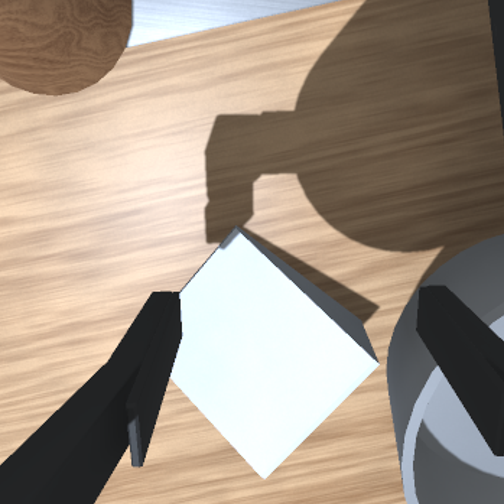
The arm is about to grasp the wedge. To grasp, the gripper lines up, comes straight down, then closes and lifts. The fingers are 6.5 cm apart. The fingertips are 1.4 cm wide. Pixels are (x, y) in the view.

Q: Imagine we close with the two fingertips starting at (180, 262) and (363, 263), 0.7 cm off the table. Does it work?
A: No.
